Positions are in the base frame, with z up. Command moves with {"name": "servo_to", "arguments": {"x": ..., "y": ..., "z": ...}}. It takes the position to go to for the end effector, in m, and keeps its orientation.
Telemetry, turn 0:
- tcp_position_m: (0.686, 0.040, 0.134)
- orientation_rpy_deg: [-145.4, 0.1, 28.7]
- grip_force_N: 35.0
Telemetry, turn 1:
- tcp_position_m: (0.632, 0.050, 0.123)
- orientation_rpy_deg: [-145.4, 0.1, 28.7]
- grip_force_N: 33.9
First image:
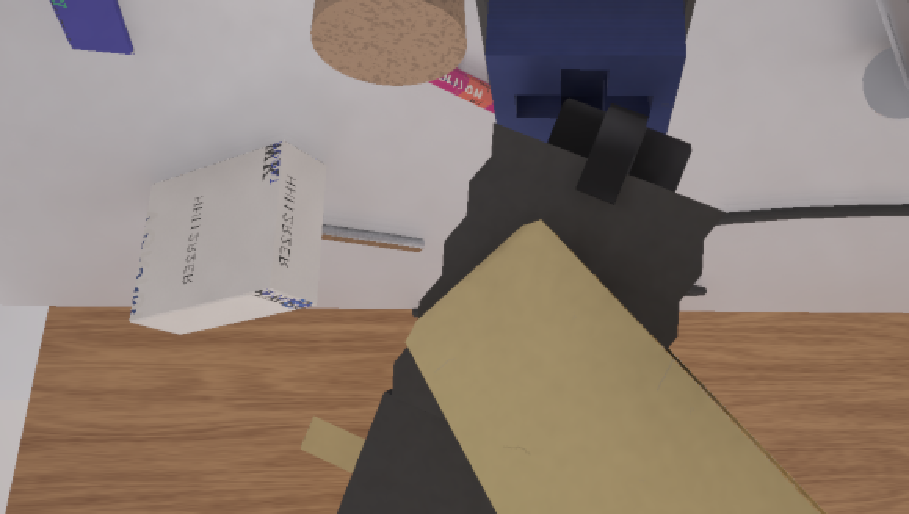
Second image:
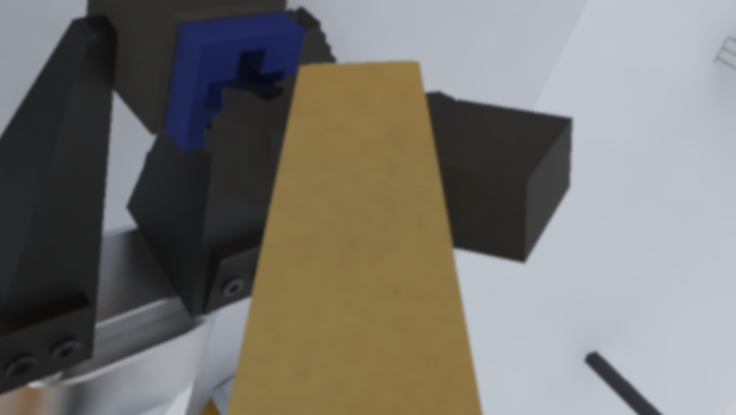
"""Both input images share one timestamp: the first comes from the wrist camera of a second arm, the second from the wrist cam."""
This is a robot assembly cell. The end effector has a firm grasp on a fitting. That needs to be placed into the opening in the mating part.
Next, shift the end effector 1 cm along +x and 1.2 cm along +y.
{"name": "servo_to", "arguments": {"x": 0.642, "y": 0.062, "z": 0.123}}
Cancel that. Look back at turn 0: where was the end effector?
(0.686, 0.040, 0.134)
